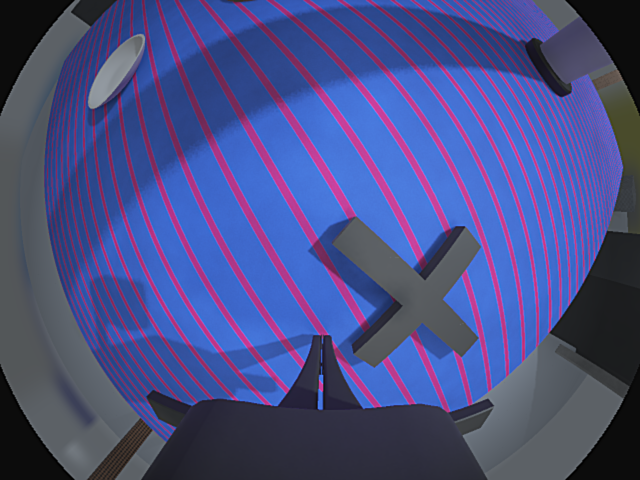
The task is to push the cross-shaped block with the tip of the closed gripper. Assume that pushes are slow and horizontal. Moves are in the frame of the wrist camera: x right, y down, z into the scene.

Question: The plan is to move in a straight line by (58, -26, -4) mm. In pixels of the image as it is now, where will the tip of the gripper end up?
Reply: (415, 295)

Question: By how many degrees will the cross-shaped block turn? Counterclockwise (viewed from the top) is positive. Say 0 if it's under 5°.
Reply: 0

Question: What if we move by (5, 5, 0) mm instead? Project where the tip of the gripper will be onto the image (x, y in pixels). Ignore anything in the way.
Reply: (330, 344)

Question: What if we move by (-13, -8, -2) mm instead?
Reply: (301, 326)

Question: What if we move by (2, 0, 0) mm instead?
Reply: (325, 337)
